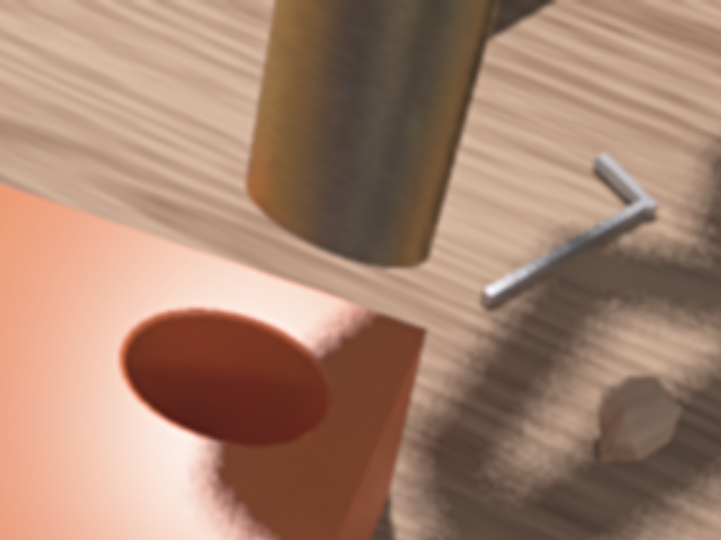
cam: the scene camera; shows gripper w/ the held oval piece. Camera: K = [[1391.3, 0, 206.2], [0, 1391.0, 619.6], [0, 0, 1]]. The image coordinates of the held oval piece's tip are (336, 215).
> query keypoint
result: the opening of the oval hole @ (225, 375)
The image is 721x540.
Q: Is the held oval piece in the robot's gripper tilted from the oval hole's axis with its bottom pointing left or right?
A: Left
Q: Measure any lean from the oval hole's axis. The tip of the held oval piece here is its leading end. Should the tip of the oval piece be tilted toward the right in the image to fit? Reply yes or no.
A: yes
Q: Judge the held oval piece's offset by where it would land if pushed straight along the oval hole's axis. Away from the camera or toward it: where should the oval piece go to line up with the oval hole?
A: Toward it
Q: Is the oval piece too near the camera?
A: No
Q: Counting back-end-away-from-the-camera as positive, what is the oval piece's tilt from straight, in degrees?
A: 23 degrees
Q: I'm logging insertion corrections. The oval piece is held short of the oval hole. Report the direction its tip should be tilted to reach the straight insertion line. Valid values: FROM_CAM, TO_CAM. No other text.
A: FROM_CAM
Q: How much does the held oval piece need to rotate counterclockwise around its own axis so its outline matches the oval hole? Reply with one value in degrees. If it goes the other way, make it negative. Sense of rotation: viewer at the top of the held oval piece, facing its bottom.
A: 27
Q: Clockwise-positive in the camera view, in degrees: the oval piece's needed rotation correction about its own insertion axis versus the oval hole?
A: -27°
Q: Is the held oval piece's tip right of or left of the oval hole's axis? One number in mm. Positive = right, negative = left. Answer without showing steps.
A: 13.8
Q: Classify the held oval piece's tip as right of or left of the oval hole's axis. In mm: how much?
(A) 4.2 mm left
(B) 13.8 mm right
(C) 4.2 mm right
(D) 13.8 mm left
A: B
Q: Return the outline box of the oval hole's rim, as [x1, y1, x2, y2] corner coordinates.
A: [124, 311, 329, 442]
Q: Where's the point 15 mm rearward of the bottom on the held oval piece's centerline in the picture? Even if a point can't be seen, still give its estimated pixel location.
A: (360, 102)
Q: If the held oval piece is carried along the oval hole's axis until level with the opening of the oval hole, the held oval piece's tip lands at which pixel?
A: (318, 364)
